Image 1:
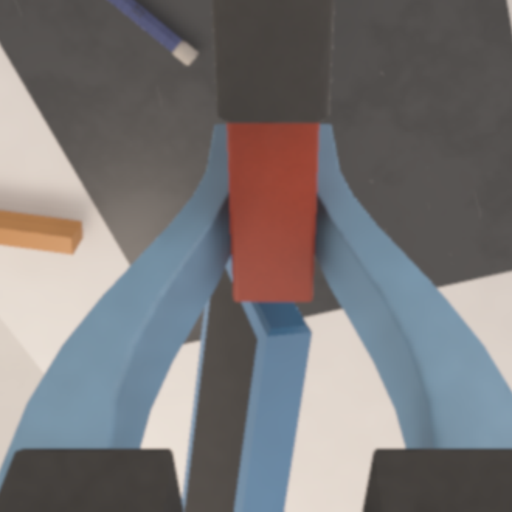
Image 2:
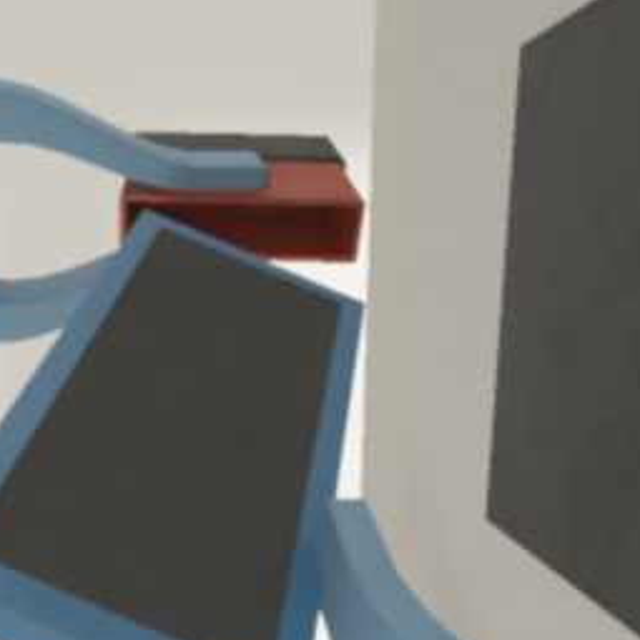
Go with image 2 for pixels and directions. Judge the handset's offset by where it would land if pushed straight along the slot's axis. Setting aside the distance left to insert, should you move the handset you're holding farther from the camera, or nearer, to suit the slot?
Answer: Nearer
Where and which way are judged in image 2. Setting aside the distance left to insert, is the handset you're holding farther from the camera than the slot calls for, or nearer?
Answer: Farther
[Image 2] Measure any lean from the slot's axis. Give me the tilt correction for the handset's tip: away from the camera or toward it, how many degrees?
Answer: Away from the camera, 4°
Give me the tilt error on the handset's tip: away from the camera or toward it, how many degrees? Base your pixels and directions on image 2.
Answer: Toward the camera, 4°
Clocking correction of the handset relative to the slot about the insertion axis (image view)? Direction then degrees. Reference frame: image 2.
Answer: CCW 18 deg
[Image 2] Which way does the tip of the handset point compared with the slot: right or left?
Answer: Right
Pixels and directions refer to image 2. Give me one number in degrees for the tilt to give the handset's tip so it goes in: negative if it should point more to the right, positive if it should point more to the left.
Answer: +14°
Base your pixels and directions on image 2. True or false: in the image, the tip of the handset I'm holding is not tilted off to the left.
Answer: True
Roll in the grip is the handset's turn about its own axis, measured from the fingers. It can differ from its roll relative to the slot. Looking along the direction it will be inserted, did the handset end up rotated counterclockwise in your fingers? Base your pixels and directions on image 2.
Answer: No
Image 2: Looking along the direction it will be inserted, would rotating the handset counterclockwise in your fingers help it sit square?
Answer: Yes
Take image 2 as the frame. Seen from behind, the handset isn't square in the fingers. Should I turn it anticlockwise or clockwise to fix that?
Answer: anticlockwise
